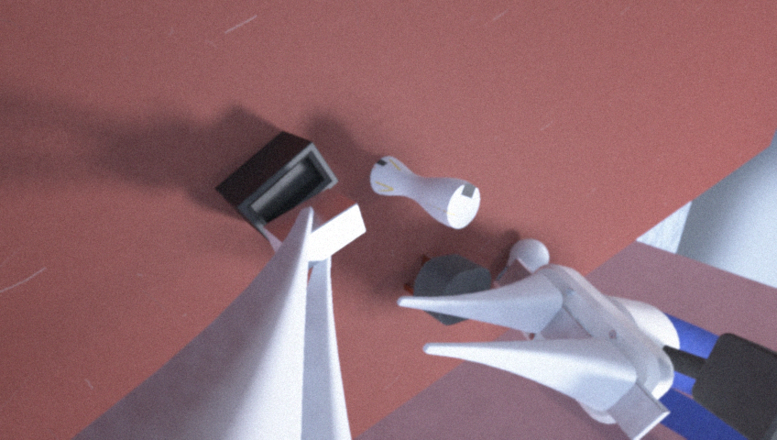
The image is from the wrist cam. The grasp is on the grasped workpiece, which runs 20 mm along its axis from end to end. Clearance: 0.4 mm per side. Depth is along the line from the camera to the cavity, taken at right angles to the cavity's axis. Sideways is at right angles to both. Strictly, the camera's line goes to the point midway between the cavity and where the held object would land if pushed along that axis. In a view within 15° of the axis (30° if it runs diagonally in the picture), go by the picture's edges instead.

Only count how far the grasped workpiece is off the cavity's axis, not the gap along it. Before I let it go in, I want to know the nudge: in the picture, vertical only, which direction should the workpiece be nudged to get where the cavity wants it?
Up

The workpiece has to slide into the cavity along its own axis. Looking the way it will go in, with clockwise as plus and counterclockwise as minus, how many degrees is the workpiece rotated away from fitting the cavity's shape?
+14°

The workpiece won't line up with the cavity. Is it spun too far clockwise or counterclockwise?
It's spun 14° too far clockwise.
